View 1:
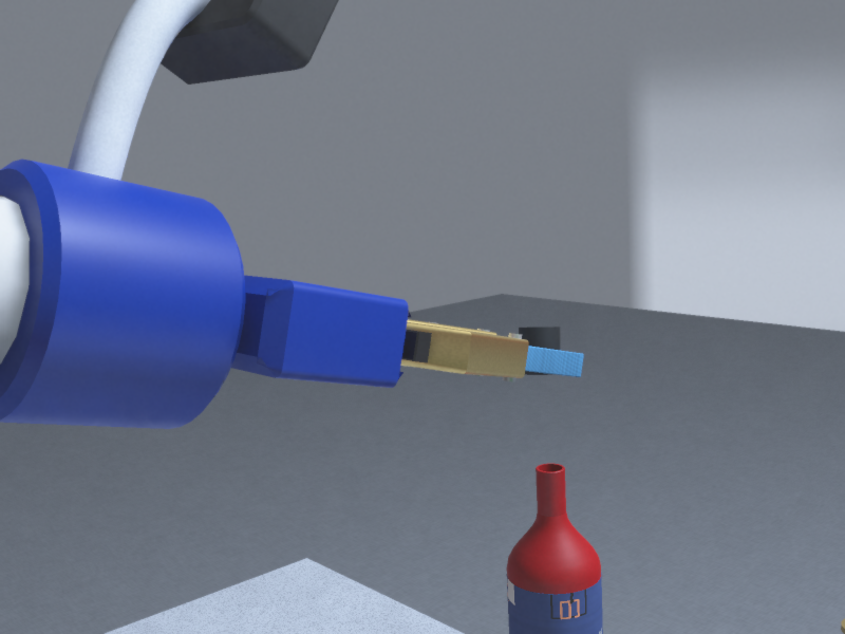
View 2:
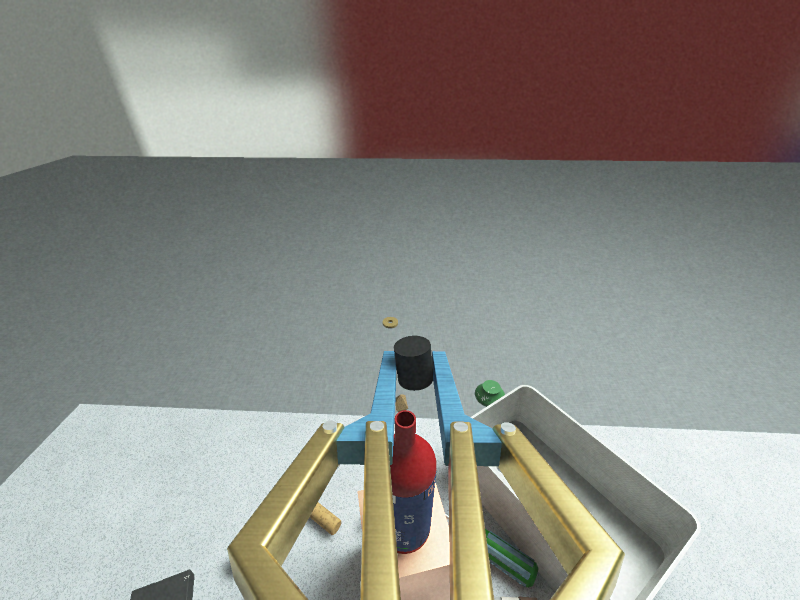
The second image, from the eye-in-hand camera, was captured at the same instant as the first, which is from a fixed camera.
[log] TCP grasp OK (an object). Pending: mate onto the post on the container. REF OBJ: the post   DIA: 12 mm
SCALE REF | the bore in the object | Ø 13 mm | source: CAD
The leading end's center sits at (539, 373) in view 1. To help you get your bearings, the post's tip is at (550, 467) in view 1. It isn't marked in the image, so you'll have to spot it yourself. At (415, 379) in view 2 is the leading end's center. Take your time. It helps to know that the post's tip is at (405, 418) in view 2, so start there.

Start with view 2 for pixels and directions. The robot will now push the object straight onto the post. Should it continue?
Not yet. Swing the object's back end 6° right and 9° towards the camera, pivoting on its leading end. Move the object 4.9 mm left and 9.7 mm away from the camera. Then push it straight on.
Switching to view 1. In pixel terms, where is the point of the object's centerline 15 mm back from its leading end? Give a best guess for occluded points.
(539, 336)
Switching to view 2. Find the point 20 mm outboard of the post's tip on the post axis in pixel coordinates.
(405, 394)
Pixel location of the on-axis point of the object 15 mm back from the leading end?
(412, 352)
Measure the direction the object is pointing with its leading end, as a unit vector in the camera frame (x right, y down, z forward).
[0.11, 0.89, 0.44]
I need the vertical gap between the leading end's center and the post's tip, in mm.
42.5 mm
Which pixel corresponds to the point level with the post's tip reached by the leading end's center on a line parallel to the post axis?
(414, 434)
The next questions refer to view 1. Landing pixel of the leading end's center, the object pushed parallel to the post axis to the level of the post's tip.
(543, 476)
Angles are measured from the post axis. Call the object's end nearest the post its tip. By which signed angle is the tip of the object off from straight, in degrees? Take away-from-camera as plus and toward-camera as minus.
-11°
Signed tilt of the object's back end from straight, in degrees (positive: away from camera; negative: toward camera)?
+11°
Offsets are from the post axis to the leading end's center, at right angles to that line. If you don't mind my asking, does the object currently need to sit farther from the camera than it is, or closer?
farther
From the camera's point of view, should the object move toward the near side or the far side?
Toward the far side.
